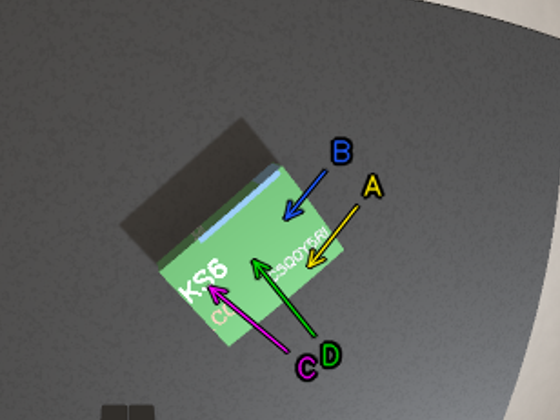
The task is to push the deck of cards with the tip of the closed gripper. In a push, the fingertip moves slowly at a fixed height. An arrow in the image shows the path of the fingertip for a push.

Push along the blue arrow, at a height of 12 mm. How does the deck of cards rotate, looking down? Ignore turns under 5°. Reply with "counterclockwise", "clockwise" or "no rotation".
no rotation
